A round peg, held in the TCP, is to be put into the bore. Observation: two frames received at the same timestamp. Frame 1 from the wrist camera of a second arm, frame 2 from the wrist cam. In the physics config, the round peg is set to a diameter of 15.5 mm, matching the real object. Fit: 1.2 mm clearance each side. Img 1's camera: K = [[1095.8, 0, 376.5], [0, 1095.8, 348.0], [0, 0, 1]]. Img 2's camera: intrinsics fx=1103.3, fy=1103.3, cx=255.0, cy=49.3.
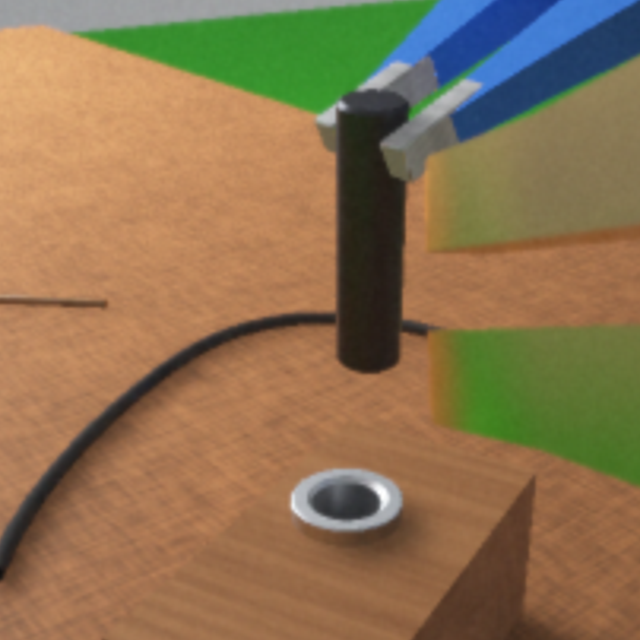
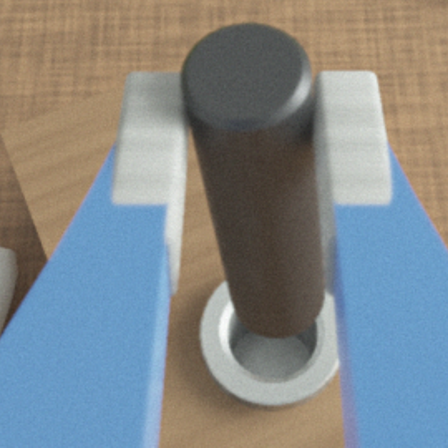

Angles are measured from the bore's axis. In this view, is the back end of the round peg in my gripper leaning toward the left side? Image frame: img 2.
Yes
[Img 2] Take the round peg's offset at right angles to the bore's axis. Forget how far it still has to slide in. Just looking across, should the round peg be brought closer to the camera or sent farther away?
farther away
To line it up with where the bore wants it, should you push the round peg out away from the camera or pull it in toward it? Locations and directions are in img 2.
Push out
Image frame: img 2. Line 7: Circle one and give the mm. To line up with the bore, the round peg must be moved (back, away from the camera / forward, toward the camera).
Back, away from the camera, 6 mm
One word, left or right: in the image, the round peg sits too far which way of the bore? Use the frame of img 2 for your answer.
right
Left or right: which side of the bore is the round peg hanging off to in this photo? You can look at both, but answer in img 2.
right
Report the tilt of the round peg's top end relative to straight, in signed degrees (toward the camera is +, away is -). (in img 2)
-3.3°
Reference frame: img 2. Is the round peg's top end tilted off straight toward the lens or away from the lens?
Away from the lens, 3.3 degrees.
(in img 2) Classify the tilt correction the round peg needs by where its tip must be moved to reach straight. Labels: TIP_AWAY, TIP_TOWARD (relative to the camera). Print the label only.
TIP_AWAY
